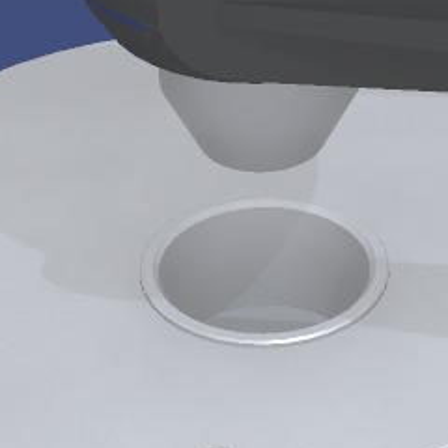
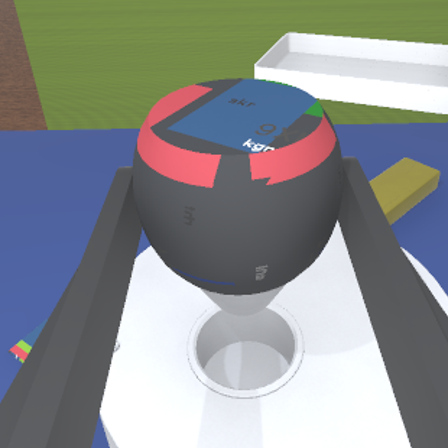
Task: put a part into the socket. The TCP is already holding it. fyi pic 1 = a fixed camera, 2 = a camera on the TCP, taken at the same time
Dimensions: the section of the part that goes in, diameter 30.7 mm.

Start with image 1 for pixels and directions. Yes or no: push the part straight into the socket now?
Yes. It's lined up and straight, so guide it straight in.
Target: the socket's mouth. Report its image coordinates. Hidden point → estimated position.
[264, 262]
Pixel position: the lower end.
[261, 136]
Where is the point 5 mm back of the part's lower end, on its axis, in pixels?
[261, 108]
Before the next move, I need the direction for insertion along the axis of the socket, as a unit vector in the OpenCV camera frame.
[0.03, 0.75, 0.66]
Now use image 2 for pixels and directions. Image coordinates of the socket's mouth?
[245, 340]
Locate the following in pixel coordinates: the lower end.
[243, 291]
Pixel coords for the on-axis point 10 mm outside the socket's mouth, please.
[244, 321]
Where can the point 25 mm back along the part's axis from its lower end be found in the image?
[240, 232]
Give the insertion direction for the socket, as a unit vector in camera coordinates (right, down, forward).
[0.03, 0.87, 0.49]
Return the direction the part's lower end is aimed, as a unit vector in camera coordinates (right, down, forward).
[0.03, 0.87, 0.49]
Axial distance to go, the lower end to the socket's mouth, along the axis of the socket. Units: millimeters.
24 mm
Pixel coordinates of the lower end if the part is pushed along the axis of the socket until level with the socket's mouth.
[245, 340]
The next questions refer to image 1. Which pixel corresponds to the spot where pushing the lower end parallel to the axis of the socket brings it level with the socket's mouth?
[264, 262]
